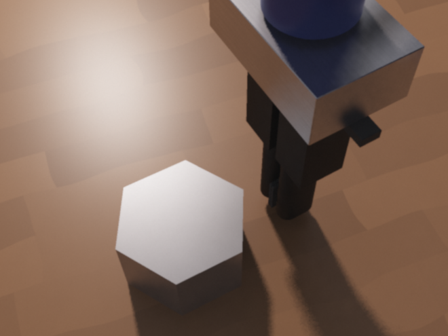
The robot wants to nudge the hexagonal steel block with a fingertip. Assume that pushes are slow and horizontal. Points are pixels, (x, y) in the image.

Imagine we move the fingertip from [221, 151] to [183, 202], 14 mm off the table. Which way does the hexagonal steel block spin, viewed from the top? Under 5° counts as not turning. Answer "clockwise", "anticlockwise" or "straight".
anticlockwise
